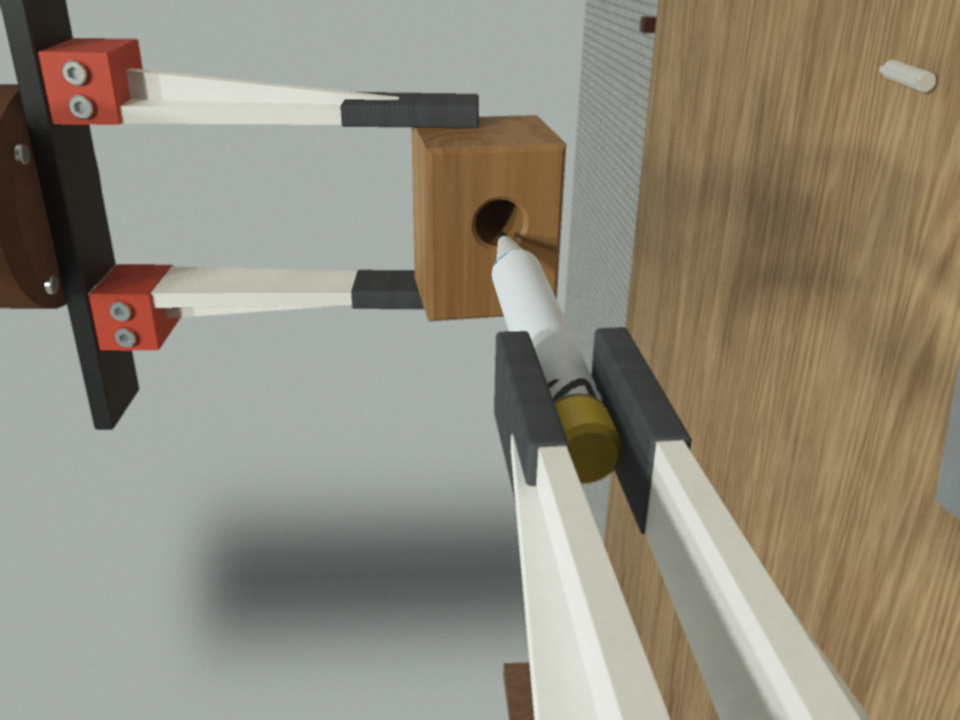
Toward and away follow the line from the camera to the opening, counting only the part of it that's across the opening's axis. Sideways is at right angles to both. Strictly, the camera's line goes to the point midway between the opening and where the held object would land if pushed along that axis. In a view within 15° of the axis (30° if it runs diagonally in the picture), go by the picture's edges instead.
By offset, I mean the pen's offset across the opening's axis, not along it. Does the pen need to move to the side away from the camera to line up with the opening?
No
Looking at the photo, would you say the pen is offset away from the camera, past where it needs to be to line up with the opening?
Yes
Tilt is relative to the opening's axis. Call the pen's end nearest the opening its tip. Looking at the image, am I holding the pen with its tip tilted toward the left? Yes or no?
No
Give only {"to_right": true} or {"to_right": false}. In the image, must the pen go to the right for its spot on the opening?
{"to_right": true}
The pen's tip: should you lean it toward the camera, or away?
toward
